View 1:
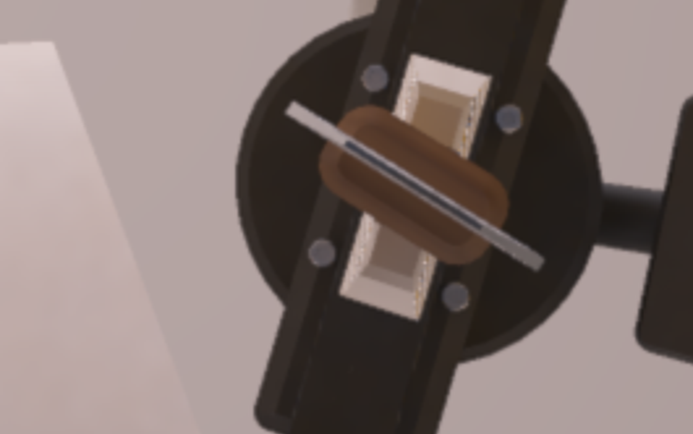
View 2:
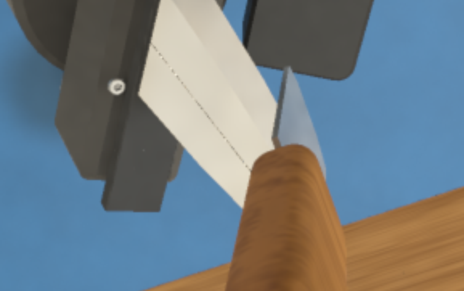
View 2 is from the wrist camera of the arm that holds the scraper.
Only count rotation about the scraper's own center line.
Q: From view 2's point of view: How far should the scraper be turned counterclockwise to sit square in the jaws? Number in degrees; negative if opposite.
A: -15.3

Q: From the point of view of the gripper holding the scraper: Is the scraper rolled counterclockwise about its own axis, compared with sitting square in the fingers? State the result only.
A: Yes

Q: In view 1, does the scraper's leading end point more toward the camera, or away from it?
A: Toward
